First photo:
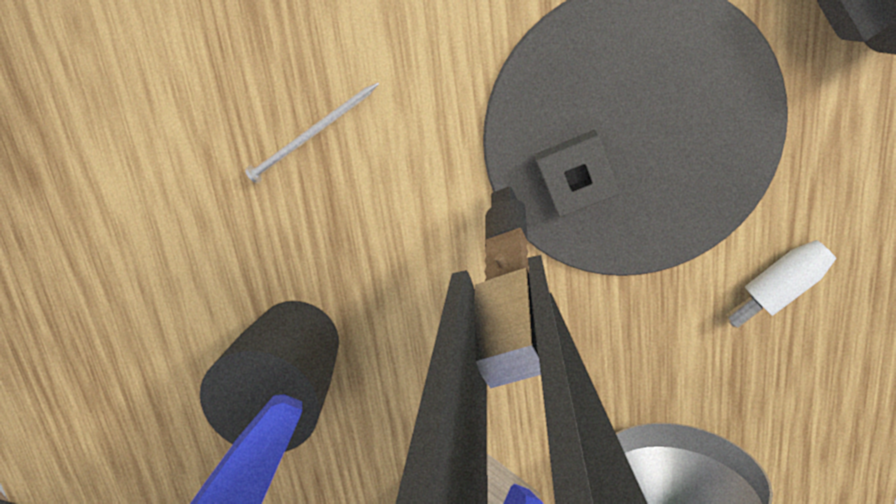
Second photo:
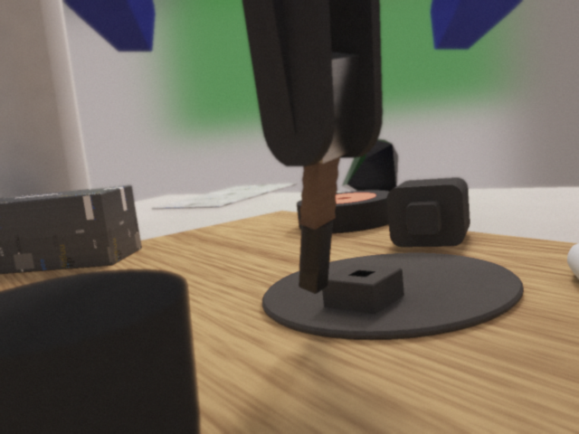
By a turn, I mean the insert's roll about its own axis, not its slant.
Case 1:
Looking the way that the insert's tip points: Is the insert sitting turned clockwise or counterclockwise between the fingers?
counterclockwise
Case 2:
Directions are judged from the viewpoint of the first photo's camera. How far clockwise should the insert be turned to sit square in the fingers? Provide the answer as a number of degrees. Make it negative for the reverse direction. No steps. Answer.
11
